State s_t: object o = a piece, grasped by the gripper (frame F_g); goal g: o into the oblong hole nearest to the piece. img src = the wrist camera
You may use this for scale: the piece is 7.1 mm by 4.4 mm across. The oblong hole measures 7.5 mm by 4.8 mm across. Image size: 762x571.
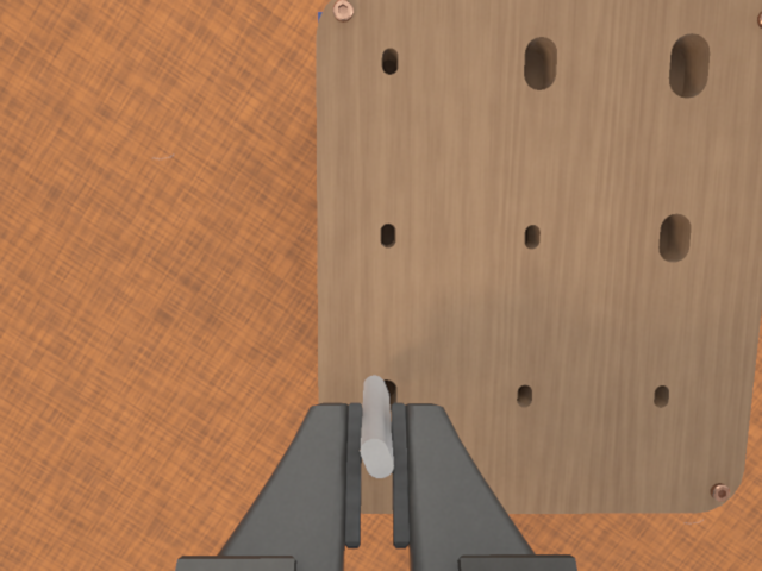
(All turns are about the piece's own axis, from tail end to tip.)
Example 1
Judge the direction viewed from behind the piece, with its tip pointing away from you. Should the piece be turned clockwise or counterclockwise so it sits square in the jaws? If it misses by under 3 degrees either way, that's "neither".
clockwise
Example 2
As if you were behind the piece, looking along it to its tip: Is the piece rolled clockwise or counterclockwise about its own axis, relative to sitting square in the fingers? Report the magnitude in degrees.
21 degrees counterclockwise
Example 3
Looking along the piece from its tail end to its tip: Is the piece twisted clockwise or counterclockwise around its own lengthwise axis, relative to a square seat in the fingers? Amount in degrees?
21 degrees counterclockwise
